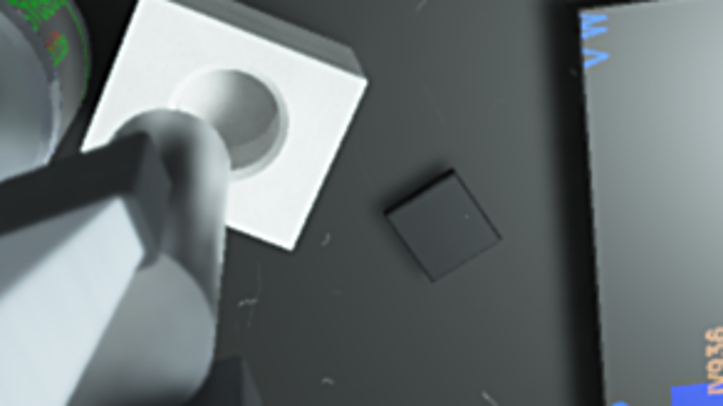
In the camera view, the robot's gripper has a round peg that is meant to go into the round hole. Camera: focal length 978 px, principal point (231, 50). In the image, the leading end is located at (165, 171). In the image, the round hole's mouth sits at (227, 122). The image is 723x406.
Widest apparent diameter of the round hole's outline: 107 px
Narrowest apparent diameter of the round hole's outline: 102 px
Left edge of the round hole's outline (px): (173, 115)
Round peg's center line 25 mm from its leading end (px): (151, 216)
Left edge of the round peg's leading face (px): (101, 161)
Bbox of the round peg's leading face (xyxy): [101, 107, 230, 233]
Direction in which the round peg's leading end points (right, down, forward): [0.03, -0.18, 0.98]
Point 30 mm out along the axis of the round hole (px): (224, 166)
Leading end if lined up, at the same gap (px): (223, 188)
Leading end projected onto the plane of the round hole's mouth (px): (180, 108)
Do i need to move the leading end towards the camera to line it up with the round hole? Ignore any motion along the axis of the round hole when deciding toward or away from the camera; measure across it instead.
No
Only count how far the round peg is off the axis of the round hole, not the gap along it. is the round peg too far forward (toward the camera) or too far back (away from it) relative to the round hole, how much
too far forward, 1.8 mm
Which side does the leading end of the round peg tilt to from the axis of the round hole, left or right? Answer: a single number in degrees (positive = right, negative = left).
+1
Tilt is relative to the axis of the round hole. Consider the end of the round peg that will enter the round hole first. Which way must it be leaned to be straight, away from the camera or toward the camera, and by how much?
Toward the camera, 2°
